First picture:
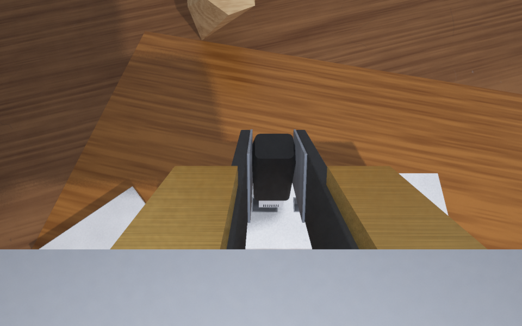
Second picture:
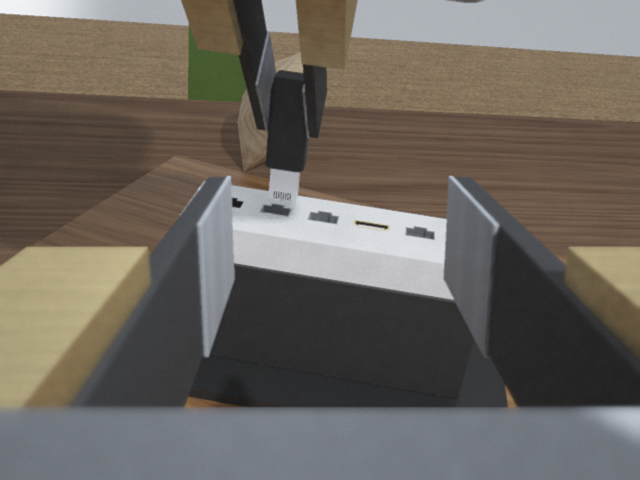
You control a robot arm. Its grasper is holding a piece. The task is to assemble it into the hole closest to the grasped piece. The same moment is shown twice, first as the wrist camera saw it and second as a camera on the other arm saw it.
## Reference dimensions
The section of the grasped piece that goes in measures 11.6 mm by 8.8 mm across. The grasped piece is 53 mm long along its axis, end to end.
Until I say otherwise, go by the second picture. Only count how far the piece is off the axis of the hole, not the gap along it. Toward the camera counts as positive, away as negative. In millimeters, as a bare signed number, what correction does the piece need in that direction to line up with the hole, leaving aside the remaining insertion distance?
-1

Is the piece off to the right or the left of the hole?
It's off to the right.

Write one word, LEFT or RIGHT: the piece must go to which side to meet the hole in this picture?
LEFT

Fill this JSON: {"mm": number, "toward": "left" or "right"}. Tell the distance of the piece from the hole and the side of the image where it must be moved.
{"mm": 3, "toward": "left"}
